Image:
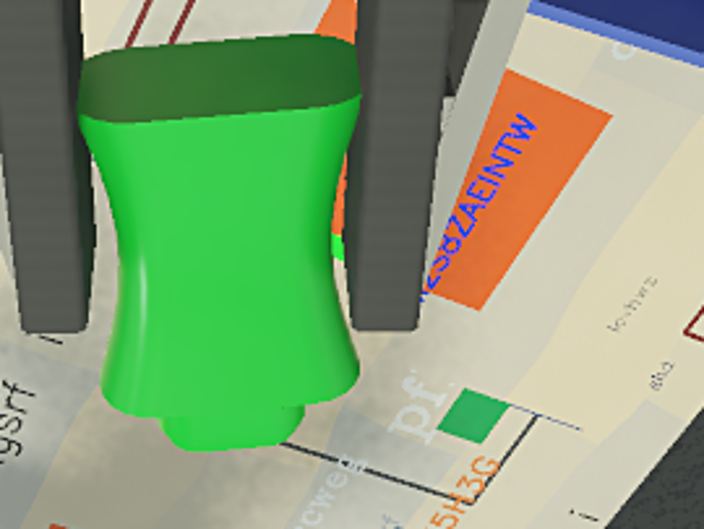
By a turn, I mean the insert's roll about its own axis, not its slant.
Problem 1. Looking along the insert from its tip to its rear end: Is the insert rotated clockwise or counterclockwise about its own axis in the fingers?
clockwise

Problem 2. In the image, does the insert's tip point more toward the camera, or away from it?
away
